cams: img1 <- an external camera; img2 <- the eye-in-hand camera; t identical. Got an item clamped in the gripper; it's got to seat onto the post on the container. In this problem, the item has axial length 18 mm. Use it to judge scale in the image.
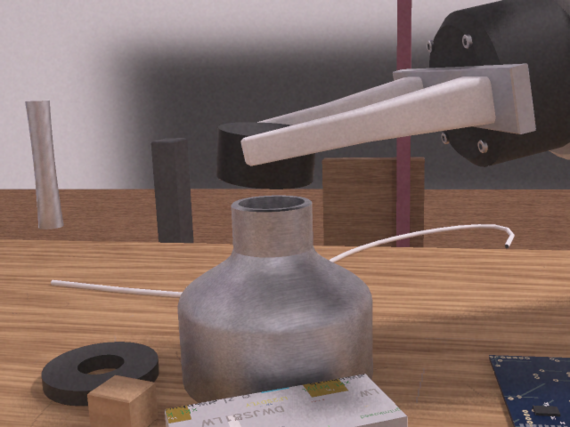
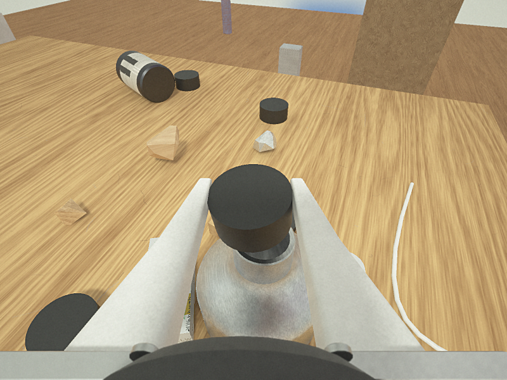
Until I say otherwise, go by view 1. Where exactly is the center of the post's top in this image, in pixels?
[271, 202]
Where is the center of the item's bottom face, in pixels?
[264, 177]
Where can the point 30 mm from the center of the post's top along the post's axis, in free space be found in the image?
[268, 125]
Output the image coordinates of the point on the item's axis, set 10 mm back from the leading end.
[266, 151]
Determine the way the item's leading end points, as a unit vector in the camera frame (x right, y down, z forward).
[-0.06, 0.96, 0.27]
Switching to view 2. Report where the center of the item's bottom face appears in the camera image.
[253, 218]
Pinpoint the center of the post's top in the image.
[263, 236]
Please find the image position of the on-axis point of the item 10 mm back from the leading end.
[251, 205]
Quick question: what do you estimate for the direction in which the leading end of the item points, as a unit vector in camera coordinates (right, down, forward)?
[0.08, 0.66, 0.75]
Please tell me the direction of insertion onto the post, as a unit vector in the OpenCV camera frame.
[-0.01, 0.72, 0.69]
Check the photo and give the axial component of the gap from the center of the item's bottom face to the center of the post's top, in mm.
11
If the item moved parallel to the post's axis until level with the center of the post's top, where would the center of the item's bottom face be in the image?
[253, 232]
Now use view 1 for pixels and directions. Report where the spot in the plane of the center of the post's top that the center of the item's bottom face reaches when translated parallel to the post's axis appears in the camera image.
[266, 205]
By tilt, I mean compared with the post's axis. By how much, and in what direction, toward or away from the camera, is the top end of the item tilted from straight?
4° toward the camera
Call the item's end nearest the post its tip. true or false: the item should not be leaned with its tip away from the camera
true
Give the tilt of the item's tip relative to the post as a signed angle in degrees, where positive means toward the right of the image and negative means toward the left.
-5°
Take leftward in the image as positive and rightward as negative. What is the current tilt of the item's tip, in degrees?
5°
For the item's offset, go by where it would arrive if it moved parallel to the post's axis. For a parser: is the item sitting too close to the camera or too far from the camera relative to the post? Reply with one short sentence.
It is too close to the camera.
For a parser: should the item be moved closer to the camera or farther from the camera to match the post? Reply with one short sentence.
It should be moved farther from the camera.
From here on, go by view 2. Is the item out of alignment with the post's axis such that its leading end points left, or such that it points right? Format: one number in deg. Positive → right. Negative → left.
+5
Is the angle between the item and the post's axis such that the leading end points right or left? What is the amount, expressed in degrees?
5° right
